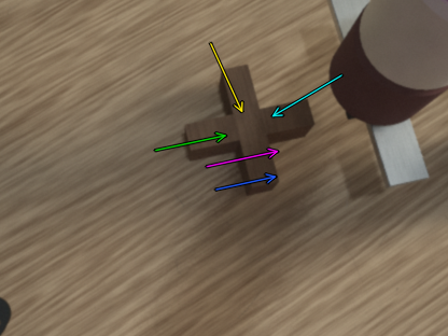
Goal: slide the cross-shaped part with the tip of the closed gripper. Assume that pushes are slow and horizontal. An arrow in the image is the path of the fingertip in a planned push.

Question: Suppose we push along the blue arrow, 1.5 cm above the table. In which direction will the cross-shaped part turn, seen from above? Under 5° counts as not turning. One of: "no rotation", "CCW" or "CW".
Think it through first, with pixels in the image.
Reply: The push goes from (215, 189) to (275, 176).
In the image, it goes mostly right.
The center of mass is at (247, 130).
The push's line passes below the center of mass.
Pushing right, below the center of mass, turns it counterclockwise.
Answer: CCW
